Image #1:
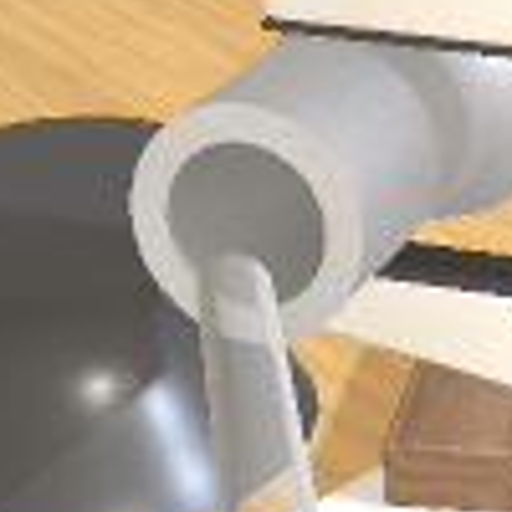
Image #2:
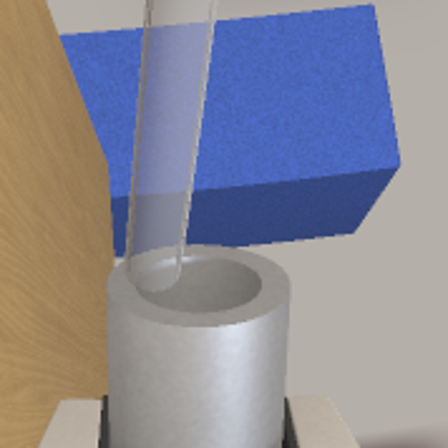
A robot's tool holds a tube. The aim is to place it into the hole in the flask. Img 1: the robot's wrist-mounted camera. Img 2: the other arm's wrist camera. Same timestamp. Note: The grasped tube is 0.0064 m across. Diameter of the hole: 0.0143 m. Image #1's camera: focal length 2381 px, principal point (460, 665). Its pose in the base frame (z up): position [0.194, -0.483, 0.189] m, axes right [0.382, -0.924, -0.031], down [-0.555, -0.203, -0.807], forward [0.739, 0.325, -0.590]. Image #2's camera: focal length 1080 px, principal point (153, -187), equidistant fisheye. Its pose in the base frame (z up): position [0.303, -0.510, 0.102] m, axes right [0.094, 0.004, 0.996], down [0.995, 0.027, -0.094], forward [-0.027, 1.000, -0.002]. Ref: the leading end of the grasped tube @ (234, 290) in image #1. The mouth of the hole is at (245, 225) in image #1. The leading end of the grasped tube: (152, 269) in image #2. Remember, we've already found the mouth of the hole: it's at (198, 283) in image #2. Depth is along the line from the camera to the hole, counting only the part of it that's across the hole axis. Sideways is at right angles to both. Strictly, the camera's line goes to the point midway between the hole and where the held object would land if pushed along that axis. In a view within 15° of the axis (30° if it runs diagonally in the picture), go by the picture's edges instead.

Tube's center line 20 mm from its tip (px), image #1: (247, 373)
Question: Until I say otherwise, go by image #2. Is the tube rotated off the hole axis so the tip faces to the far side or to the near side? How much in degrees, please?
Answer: 26.0° to the far side
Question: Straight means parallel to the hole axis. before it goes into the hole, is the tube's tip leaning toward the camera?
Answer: no
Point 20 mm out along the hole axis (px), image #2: (200, 119)
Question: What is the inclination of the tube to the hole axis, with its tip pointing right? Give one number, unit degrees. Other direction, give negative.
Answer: -4.4
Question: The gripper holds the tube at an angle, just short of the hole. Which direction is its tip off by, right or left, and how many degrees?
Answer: Left, 4.4 degrees
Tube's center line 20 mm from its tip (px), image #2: (165, 150)
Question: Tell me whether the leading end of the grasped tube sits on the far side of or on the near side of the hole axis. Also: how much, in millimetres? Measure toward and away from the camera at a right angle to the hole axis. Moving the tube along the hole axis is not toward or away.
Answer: 0.5 mm to the far side
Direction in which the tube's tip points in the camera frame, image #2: [-0.07, 0.88, 0.48]
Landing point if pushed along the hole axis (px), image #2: (152, 280)
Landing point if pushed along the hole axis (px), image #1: (241, 283)
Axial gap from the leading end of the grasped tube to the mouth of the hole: 1.5 mm
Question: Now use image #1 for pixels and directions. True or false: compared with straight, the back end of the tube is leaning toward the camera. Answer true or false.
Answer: true
